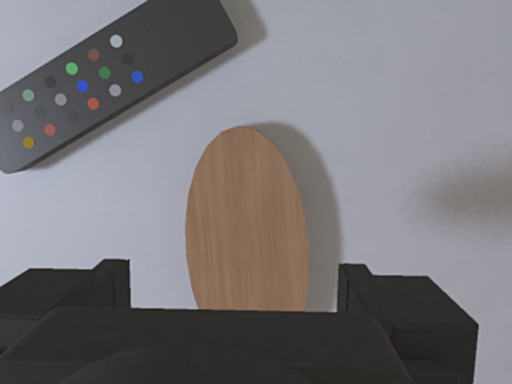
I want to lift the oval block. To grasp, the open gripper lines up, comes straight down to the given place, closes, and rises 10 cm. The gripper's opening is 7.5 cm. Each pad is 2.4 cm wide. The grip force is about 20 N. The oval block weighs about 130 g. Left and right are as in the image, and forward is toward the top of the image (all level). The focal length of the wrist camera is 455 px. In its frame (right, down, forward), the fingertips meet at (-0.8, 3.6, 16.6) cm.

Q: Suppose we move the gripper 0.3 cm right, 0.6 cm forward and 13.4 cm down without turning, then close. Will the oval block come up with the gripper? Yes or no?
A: No
